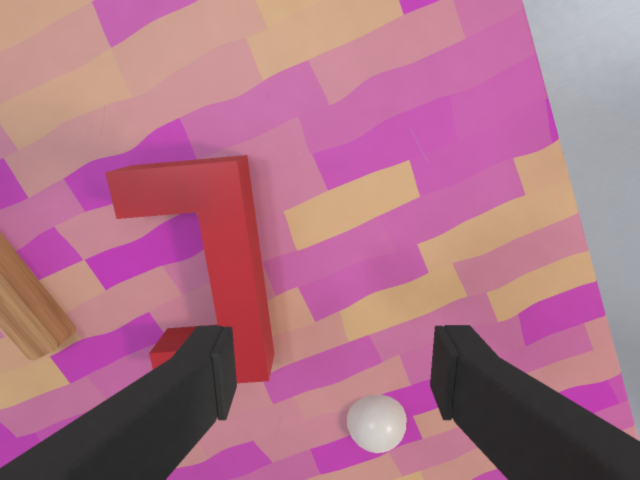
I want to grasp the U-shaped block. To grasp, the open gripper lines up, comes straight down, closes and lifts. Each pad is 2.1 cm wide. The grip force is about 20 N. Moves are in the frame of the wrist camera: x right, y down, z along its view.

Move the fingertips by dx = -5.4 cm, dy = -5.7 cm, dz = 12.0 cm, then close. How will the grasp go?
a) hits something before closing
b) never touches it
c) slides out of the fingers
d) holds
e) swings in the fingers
a

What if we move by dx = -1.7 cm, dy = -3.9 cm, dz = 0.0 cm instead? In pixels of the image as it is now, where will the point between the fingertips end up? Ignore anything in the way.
(276, 225)

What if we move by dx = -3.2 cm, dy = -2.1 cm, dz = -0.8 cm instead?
(217, 287)

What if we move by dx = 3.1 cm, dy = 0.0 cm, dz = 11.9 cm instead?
(379, 298)

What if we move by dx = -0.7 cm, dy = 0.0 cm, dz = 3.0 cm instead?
(311, 334)
